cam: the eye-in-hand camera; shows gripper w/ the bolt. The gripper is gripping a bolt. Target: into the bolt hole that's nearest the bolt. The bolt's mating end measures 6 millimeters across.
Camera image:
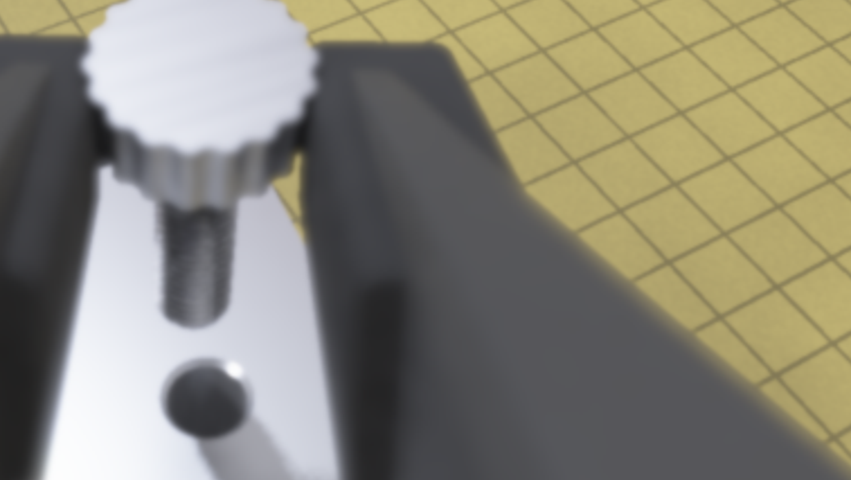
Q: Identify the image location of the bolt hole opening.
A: (206, 397)
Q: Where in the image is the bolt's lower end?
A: (192, 298)
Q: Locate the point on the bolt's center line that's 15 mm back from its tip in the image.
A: (197, 181)
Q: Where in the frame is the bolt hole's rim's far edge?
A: (207, 362)
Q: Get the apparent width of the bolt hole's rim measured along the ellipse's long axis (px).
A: 82
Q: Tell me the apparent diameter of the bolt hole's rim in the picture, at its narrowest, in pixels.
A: 72
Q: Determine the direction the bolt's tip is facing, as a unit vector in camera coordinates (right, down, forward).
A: [-0.03, 0.63, 0.77]
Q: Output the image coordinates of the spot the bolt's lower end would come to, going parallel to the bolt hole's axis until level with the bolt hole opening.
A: (191, 382)
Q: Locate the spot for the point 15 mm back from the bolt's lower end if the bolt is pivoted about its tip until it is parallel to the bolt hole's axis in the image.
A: (194, 172)
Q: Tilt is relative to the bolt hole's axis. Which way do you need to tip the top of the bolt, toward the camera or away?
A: away
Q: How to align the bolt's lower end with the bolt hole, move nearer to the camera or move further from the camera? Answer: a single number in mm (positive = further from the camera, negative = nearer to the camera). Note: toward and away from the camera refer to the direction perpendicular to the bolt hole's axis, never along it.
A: -1.4
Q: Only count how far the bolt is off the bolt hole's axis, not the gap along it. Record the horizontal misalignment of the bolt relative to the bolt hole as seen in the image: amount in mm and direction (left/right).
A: 1.3 mm left
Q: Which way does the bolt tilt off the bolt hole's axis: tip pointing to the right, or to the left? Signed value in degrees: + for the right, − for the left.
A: -1
